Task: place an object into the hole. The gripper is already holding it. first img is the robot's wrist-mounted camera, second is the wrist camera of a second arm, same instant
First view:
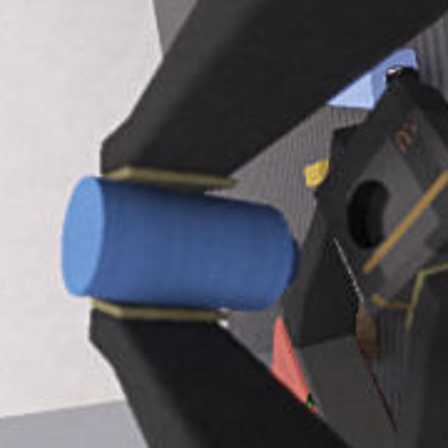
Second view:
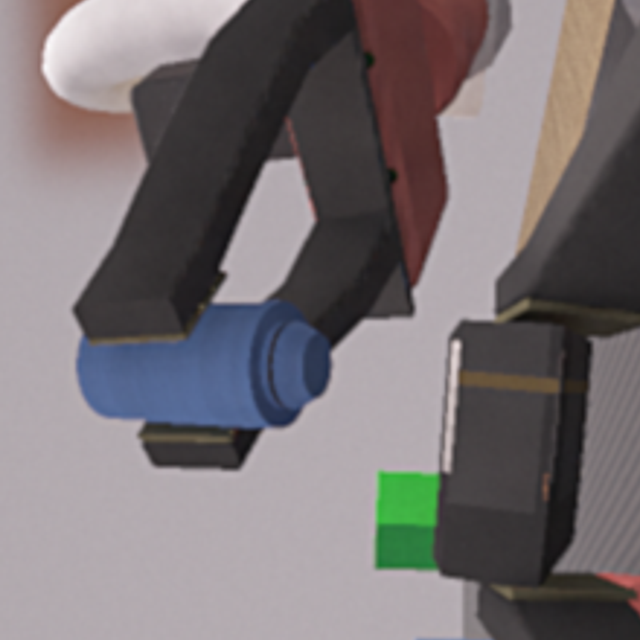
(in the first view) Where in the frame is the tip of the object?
(285, 261)
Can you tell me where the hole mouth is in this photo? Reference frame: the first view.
(369, 214)
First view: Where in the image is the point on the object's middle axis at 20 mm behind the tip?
(195, 249)
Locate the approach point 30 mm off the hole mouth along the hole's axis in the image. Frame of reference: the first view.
(252, 199)
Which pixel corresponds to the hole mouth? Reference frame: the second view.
(463, 433)
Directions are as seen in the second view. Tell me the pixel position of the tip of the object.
(317, 366)
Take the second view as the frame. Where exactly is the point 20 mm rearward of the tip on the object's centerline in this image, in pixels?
(211, 364)
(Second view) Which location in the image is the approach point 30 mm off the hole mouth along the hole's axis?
(288, 416)
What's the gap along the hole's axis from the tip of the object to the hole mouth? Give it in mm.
21.9 mm
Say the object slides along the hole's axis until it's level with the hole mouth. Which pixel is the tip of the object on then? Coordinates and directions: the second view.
(455, 376)
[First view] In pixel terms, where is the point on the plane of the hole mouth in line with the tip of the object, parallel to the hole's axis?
(367, 267)
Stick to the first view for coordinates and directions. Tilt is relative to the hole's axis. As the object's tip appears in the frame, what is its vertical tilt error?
Tip tilted down
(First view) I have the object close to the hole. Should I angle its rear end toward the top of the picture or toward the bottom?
Bottom
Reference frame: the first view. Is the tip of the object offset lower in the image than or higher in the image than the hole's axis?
Lower
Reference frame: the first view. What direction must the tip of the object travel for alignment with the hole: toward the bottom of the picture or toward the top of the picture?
Up
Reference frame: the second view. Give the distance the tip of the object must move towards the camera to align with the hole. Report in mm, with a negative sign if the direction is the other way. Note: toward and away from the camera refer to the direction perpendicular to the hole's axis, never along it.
-7.2
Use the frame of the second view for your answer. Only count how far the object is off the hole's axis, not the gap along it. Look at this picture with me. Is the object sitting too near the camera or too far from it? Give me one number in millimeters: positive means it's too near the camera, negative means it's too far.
+7.2 mm
